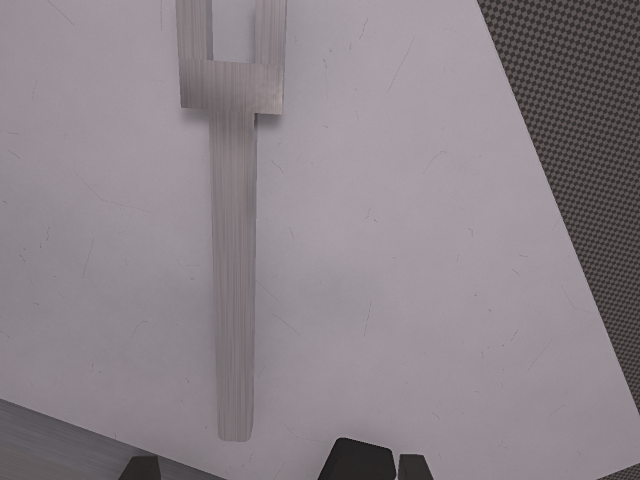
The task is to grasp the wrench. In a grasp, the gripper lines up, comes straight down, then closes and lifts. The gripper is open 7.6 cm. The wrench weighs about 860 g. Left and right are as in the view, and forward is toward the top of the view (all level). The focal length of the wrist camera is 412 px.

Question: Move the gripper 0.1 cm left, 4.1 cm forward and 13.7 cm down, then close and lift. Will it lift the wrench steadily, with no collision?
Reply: No.

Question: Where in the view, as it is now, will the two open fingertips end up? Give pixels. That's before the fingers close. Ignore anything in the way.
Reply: [229, 211] and [357, 211]

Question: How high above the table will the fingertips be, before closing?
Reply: 0.8 cm

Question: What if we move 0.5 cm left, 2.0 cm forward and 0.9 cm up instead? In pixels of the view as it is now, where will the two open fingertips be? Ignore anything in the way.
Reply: [119, 443] and [391, 442]

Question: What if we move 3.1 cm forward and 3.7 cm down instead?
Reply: [181, 319] and [385, 319]

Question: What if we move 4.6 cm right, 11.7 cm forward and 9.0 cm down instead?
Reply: [304, 71] and [484, 73]

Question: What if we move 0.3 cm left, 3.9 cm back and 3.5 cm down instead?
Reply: [193, 461] and [369, 460]

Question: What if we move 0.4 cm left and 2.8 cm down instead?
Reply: [173, 401] and [373, 401]
